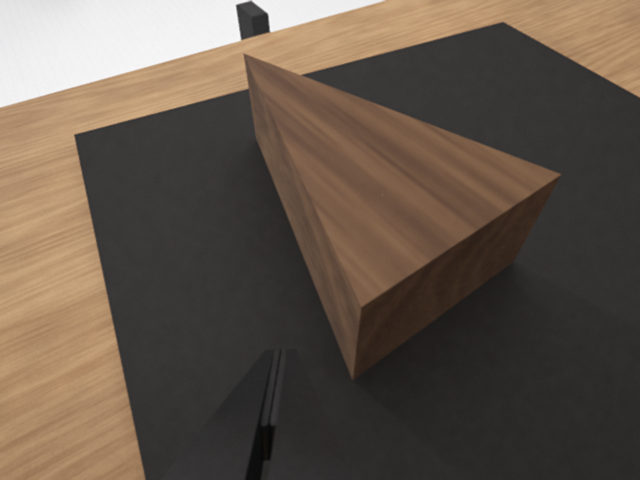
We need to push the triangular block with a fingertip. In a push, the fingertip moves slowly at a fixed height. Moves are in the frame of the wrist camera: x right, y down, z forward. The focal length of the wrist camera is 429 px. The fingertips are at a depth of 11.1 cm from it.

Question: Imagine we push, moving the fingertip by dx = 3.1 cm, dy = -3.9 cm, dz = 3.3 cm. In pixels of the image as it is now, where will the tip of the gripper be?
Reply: (384, 217)

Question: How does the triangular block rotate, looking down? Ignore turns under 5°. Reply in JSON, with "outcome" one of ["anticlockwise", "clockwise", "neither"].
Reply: {"outcome": "anticlockwise"}

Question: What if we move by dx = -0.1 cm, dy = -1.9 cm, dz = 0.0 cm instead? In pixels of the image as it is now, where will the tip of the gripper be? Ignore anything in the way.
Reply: (276, 287)

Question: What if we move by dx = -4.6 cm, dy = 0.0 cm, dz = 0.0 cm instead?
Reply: (104, 361)

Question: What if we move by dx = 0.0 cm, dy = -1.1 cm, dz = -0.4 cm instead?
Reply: (280, 321)
